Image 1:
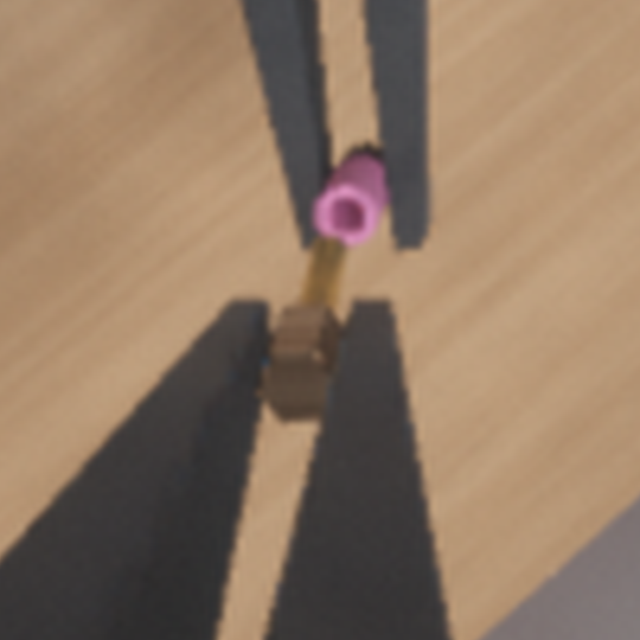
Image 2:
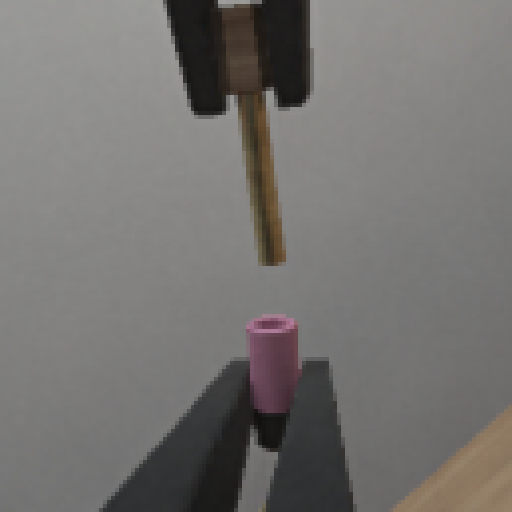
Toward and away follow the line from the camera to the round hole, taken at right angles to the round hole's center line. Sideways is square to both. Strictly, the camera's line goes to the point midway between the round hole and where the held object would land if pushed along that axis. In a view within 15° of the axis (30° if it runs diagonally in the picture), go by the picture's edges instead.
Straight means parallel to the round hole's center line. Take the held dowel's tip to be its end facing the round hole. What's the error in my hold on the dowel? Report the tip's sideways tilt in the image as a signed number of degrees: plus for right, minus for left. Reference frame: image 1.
-4°
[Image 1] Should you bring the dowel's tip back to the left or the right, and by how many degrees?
The right, 4°
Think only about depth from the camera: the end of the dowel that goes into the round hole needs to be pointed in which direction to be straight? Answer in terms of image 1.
Toward the camera
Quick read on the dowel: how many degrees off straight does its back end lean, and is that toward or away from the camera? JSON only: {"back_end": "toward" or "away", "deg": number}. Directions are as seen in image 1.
{"back_end": "toward", "deg": 2}
